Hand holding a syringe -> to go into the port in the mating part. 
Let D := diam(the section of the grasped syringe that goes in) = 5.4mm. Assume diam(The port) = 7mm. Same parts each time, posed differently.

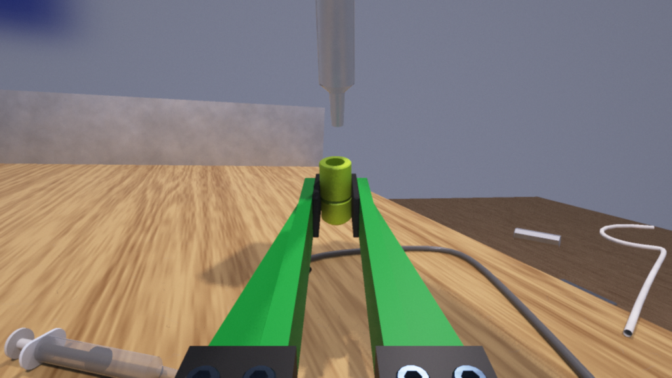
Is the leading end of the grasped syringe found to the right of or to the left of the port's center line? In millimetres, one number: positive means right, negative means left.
1

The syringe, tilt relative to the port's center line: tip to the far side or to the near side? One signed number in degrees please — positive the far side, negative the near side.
0

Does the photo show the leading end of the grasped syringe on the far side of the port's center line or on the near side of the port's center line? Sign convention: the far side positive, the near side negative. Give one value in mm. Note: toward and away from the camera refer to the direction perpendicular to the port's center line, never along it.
7

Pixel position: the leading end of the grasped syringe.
(337, 125)

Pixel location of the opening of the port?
(335, 161)

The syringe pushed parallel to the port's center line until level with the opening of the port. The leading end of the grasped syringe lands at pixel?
(338, 154)

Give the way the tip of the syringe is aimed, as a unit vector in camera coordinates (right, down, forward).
[0.02, 0.89, 0.46]

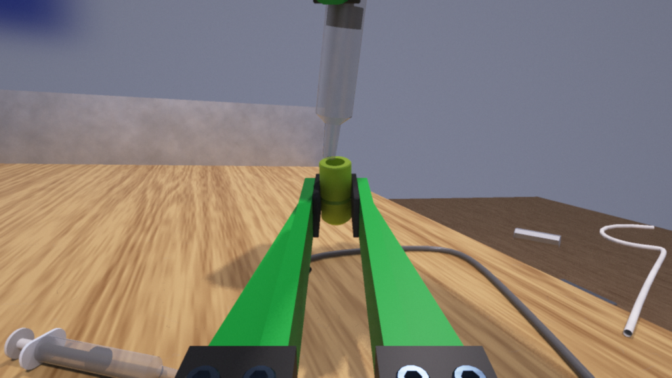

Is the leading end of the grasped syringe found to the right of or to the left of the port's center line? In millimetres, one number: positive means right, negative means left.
-2

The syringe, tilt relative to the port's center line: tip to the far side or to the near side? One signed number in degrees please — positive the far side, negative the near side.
-8

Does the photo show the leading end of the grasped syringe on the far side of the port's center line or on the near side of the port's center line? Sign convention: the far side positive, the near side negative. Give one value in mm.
-4

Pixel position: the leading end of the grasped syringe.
(328, 157)

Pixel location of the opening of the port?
(335, 161)

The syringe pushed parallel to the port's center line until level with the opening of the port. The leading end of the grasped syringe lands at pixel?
(329, 166)

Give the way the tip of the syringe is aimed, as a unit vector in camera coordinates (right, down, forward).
[-0.11, 0.94, 0.32]

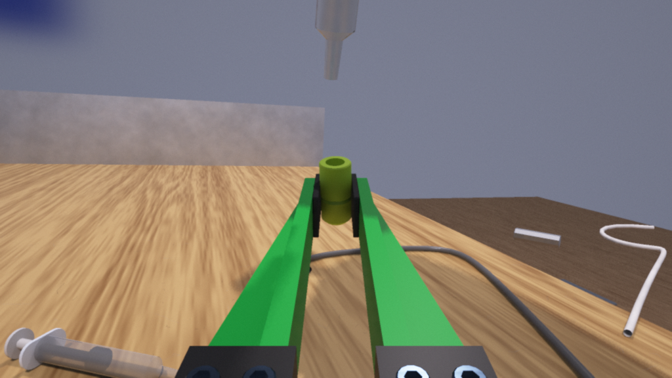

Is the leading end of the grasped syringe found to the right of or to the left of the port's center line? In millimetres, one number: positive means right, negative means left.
-1

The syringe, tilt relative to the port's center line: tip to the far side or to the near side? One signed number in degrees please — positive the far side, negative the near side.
2

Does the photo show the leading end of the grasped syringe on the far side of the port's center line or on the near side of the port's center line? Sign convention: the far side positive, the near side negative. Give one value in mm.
-2

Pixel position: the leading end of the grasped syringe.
(330, 78)

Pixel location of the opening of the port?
(335, 161)

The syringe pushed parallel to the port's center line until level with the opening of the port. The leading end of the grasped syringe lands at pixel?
(333, 164)

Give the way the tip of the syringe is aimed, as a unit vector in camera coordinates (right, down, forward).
[-0.10, 0.86, 0.49]

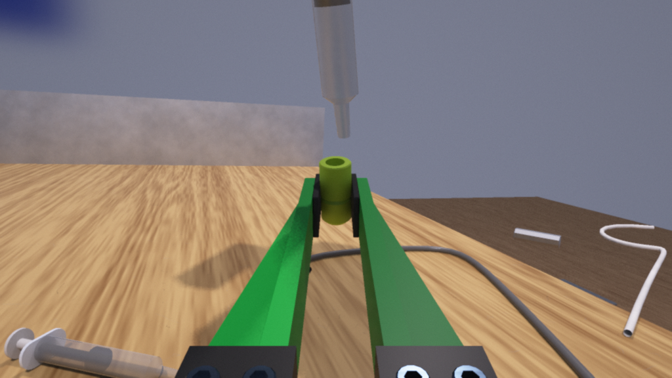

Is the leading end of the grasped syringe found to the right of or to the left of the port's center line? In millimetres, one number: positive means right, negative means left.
3

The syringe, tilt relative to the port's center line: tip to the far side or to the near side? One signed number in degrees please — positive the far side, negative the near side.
-1

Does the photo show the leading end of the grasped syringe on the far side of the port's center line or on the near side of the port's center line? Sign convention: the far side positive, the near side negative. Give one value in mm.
2

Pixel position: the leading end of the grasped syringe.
(344, 136)

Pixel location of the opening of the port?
(335, 161)

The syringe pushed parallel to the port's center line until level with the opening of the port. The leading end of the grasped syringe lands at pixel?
(344, 159)

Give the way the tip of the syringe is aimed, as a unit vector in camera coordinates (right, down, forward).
[0.09, 0.89, 0.44]

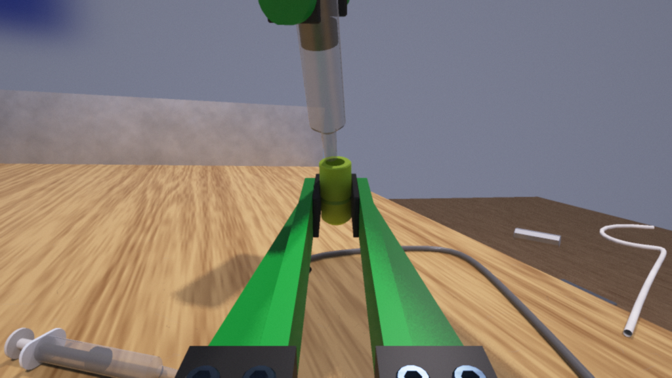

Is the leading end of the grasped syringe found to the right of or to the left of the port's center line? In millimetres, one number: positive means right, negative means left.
-1

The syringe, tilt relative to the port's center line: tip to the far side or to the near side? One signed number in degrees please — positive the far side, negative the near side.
14

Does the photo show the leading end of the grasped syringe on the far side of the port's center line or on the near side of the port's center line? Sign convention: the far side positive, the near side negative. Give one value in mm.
2

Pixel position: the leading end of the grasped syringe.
(331, 157)

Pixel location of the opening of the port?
(335, 161)

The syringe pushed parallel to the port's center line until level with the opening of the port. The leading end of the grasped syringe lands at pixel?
(331, 159)

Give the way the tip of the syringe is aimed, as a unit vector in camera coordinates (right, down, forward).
[0.07, 0.75, 0.66]

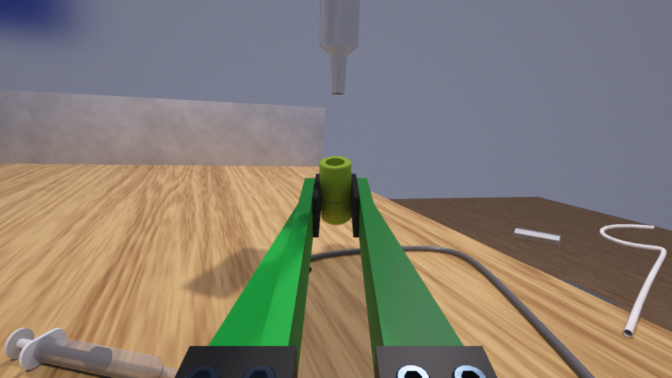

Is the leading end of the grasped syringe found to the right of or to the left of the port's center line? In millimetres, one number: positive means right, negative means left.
1

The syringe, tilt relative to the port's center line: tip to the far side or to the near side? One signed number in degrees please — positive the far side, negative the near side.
-7

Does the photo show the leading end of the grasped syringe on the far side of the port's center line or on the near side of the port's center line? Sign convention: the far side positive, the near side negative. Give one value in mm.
0

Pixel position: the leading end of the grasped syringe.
(337, 93)

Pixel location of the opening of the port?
(335, 161)

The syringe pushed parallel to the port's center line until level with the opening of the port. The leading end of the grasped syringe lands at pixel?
(339, 162)

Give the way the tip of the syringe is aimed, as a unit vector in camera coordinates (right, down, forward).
[-0.02, 0.94, 0.34]

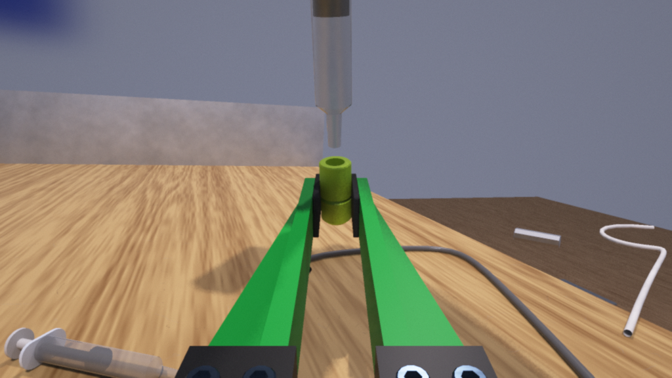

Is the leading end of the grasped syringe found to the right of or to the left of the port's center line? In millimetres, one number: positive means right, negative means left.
0

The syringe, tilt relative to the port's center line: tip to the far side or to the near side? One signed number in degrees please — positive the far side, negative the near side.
0

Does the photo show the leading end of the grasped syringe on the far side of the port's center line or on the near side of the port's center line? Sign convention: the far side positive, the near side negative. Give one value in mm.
0

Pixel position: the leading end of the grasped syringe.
(334, 145)

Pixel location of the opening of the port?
(335, 161)

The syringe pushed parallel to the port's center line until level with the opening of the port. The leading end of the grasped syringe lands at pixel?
(335, 161)

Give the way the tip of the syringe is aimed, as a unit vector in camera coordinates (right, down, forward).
[0.02, 0.89, 0.46]

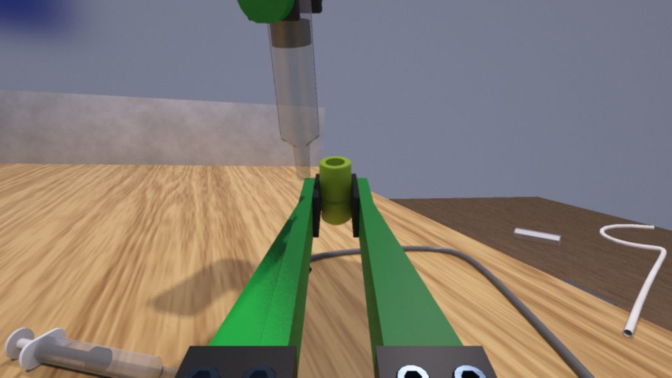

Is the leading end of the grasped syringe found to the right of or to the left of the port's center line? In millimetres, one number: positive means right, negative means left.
-11

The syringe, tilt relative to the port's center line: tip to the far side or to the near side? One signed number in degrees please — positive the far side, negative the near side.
2

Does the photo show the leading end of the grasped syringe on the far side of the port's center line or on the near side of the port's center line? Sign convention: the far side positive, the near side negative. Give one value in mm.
-12

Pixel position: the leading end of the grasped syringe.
(303, 177)

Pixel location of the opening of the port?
(335, 161)

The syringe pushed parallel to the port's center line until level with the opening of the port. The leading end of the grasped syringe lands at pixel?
(303, 178)

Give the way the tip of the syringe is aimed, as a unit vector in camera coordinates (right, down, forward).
[0.04, 0.87, 0.50]
